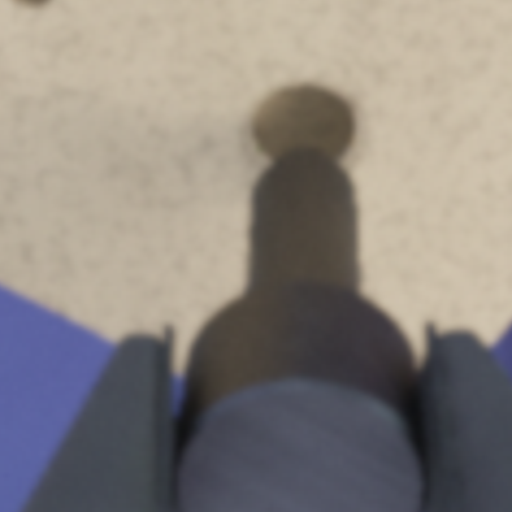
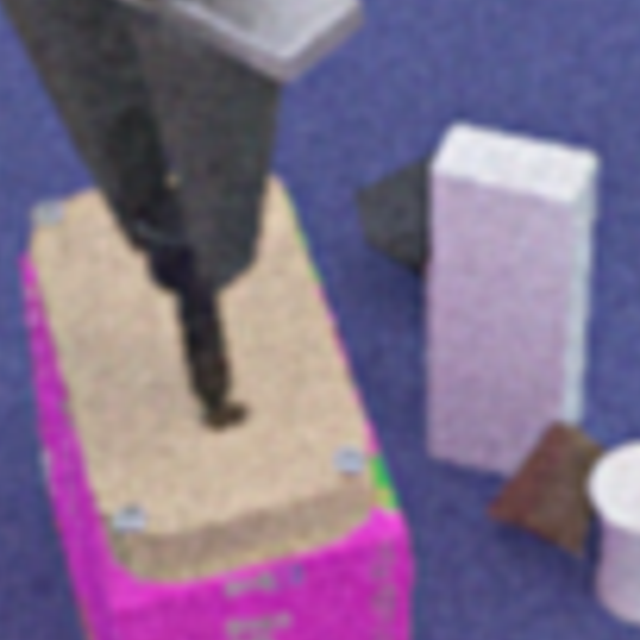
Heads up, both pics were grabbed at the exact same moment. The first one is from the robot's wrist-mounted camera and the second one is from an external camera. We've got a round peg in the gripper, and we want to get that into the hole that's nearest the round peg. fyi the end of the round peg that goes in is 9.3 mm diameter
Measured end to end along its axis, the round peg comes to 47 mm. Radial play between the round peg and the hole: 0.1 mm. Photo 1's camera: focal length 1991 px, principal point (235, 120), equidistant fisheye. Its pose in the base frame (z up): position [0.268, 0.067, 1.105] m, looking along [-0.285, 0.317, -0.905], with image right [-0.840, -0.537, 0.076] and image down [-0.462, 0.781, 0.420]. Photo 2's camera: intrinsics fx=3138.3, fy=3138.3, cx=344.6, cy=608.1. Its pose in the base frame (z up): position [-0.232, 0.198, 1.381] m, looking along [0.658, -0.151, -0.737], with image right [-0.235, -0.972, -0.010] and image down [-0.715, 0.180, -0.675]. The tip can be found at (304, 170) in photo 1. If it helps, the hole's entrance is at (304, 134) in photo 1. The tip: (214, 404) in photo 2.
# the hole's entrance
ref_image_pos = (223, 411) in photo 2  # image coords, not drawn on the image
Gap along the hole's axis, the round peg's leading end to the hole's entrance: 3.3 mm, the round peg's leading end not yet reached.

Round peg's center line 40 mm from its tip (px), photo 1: (300, 430)
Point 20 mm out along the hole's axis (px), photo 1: (314, 263)
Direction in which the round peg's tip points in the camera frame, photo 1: [0.04, -0.43, 0.90]
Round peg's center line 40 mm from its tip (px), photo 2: (187, 243)
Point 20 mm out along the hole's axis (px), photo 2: (207, 340)
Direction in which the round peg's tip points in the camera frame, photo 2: [0.10, 0.72, 0.69]
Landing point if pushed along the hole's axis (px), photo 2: (217, 416)
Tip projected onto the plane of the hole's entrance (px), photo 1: (303, 151)
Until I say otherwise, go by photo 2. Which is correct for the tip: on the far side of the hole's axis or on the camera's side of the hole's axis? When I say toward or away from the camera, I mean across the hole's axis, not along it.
Camera's side
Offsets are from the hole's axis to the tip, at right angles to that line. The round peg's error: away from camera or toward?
Toward the camera.
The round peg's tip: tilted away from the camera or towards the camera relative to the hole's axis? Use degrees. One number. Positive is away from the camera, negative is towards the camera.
-5
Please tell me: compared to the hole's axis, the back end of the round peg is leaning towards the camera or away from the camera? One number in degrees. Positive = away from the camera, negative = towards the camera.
5
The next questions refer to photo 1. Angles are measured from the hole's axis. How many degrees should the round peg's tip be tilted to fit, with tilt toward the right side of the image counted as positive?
-2°
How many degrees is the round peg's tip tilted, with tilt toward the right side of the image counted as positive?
2°
